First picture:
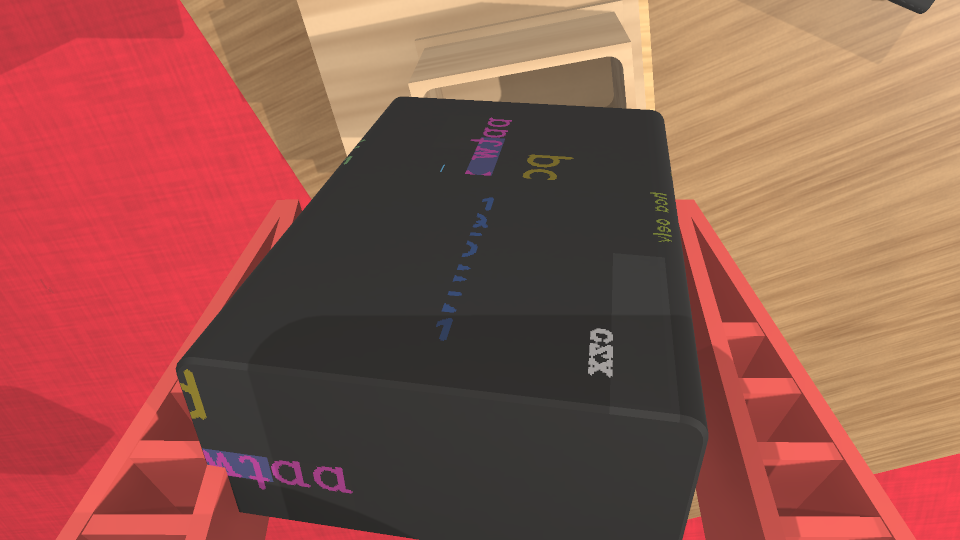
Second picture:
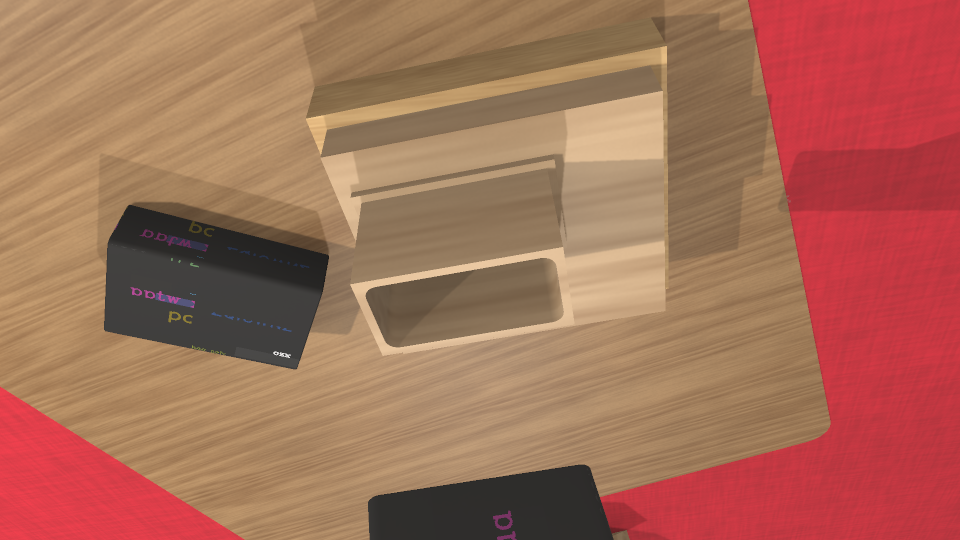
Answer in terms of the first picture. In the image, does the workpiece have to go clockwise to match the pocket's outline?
No.

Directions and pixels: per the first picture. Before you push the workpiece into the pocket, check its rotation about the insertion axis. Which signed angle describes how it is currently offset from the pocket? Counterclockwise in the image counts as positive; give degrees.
-11°

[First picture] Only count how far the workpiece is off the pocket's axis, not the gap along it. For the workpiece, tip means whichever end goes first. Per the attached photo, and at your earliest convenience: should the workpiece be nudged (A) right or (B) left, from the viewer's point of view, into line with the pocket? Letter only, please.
A

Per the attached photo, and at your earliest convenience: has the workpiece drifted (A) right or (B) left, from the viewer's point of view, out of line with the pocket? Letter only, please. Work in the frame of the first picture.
B

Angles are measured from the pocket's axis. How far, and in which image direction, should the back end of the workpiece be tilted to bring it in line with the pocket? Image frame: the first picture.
7° to the right

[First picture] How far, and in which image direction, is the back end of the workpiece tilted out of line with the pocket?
7° to the left

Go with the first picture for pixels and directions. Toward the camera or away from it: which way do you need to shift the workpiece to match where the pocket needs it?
Away

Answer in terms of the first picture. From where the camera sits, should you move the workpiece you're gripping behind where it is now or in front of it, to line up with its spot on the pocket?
Behind

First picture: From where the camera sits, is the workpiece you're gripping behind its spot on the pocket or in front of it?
In front
